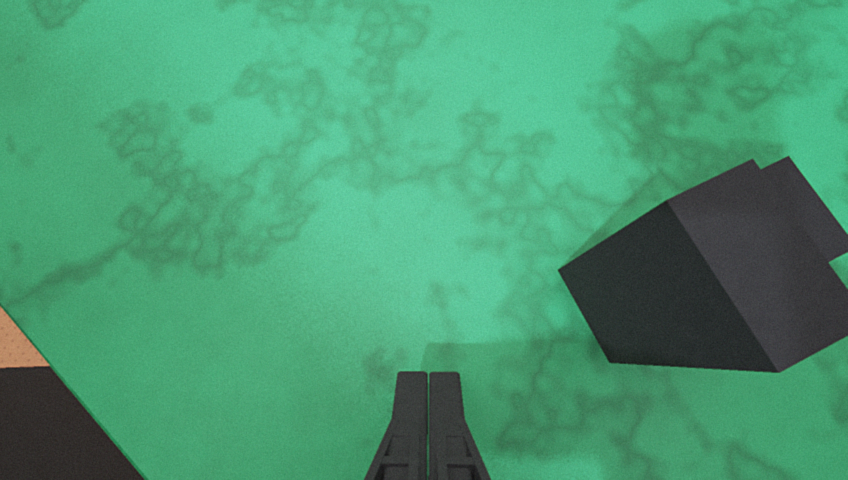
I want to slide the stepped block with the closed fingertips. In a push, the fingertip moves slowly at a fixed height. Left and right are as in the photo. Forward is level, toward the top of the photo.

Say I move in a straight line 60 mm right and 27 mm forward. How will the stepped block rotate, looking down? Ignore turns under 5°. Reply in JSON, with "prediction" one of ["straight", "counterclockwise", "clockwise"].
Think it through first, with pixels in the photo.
The push goes from [428, 394] to [617, 303].
In the photo, it goes mostly right.
The center of mass is at [691, 267]. Projected to the push's height, it's at [668, 275].
The push's line passes through the center of mass.
Pushing right, through the center of mass, slides it with almost no turn.
Answer: {"prediction": "straight"}

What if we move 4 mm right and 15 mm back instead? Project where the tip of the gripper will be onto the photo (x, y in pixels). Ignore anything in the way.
[441, 448]

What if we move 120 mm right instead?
[831, 394]

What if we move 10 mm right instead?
[461, 394]

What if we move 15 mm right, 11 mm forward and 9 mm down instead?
[475, 354]
